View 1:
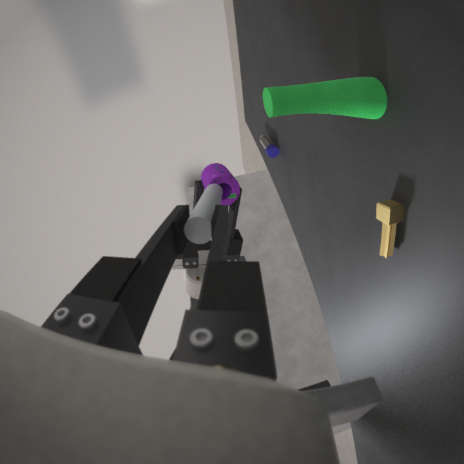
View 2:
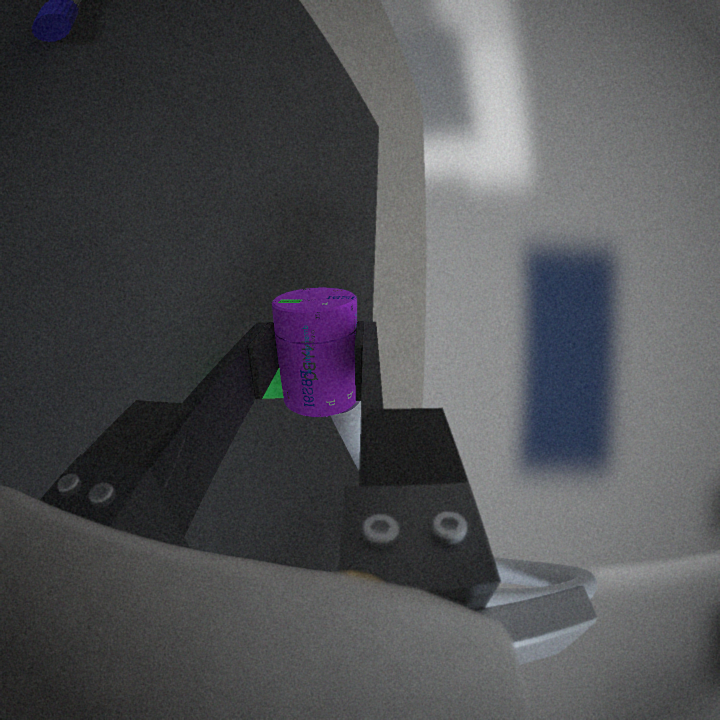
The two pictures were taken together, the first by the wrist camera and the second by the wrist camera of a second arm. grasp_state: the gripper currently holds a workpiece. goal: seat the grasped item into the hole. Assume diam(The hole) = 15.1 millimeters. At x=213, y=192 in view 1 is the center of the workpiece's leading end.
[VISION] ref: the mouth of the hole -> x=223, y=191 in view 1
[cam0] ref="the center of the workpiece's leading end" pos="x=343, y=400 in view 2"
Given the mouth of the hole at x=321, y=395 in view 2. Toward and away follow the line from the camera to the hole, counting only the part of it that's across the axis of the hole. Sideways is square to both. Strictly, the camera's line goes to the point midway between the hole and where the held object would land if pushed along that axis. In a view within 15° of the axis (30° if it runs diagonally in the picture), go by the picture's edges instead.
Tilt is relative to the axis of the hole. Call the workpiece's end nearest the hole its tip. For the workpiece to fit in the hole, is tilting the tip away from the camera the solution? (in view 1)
No

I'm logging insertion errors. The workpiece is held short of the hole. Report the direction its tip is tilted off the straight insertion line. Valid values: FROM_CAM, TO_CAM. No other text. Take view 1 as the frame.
FROM_CAM

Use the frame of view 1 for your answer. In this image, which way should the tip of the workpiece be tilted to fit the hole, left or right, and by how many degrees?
Left, 10 degrees

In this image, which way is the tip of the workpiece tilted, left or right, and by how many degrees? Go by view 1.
Right, 10 degrees

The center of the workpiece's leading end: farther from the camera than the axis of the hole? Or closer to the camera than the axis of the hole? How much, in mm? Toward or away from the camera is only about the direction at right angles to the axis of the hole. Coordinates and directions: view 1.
closer, 4.7 mm

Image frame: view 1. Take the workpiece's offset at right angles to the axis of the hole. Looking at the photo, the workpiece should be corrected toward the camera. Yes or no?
No

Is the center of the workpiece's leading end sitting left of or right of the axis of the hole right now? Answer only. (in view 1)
left

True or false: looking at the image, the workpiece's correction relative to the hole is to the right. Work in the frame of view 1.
True
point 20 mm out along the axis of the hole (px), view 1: x=229, y=201
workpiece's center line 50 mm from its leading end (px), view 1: x=206, y=211
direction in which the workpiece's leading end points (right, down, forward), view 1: [0.00, -0.40, 0.92]
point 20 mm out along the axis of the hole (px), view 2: x=324, y=435
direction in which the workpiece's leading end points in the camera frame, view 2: [-0.29, -0.81, -0.52]
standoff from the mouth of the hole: 2.4 mm
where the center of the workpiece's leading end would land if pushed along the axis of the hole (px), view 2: x=343, y=395
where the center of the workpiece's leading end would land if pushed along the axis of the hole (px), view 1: x=213, y=191
